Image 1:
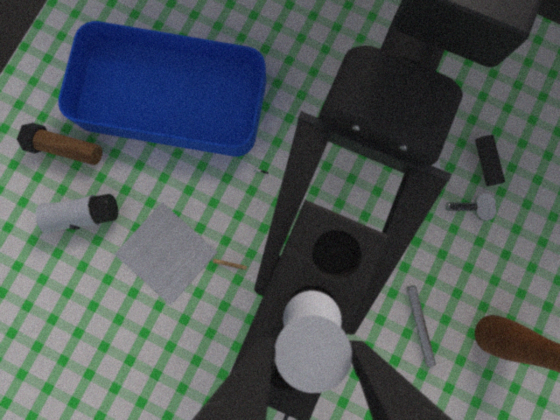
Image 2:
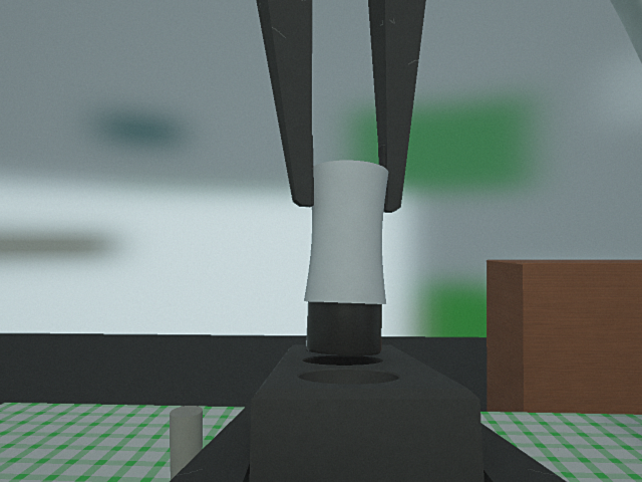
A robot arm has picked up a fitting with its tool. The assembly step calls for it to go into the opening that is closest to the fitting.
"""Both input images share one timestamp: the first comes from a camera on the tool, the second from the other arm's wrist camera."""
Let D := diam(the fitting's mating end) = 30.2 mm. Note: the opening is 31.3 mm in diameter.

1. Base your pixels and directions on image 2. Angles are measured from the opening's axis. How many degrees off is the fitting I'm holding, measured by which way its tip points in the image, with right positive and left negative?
-2.1°

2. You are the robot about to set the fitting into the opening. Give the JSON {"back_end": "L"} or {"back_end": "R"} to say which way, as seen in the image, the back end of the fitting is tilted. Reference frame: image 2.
{"back_end": "R"}
